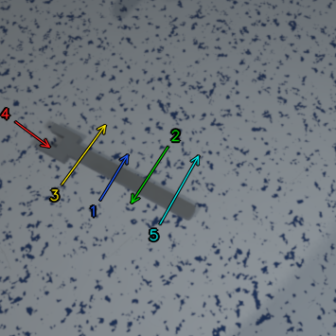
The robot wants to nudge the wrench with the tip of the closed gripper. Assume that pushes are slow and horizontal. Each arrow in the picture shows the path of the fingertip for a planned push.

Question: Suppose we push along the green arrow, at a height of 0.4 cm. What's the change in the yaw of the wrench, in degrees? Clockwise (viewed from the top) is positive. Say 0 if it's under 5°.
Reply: 23
